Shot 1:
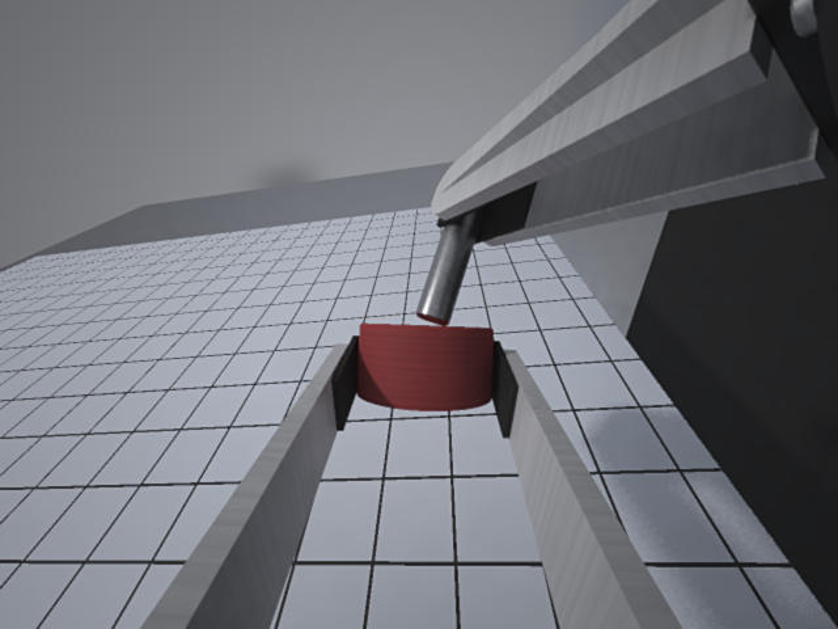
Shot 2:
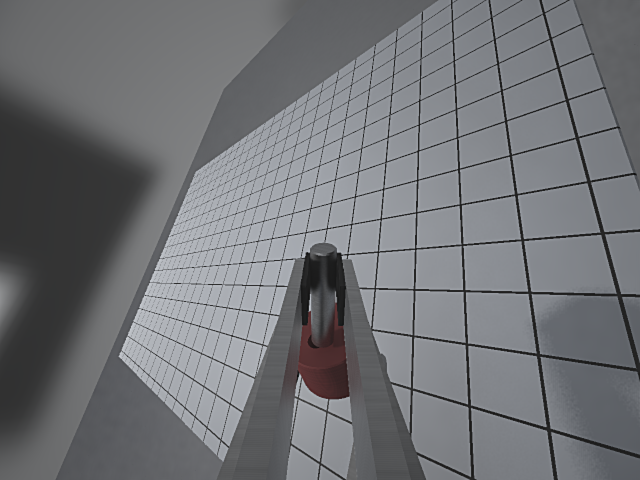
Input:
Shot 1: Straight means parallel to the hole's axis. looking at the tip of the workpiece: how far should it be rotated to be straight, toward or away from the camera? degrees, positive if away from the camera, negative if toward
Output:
+7°
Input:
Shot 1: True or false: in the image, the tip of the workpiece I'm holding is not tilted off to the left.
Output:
False
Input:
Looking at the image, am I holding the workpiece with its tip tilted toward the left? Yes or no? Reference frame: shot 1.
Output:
Yes
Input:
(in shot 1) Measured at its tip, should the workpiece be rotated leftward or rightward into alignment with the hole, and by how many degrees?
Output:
Rightward, 16°
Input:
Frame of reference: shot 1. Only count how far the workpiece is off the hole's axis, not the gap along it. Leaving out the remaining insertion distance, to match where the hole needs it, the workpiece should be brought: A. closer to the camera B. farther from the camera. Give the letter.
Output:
B
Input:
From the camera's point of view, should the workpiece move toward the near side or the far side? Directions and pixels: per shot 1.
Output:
Toward the far side.
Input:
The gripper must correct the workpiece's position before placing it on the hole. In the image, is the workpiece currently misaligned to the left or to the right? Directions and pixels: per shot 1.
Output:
To the right
